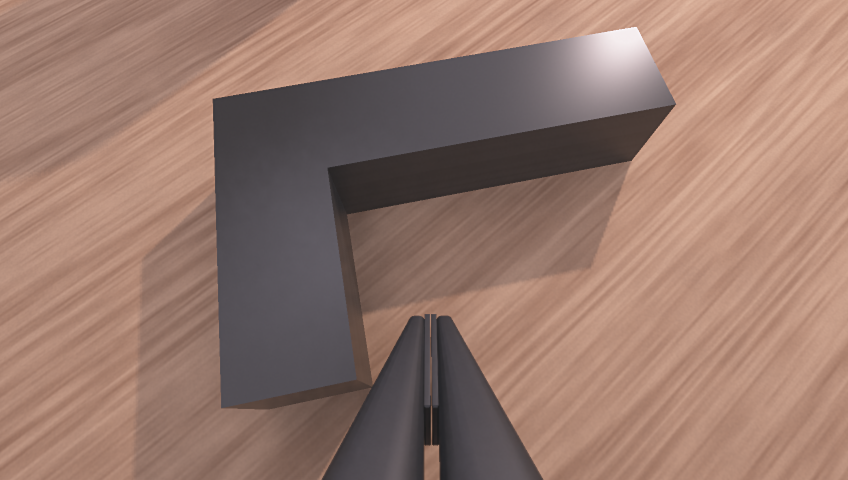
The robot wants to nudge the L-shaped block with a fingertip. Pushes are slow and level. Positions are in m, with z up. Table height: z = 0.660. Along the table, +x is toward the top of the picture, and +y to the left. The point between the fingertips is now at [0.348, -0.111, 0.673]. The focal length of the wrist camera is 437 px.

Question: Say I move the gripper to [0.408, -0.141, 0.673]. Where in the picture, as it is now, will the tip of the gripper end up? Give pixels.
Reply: [531, 125]

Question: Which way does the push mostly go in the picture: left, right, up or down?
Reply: up

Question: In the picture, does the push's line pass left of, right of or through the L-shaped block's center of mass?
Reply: Right of it

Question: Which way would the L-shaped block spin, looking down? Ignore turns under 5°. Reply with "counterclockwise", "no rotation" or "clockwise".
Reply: counterclockwise
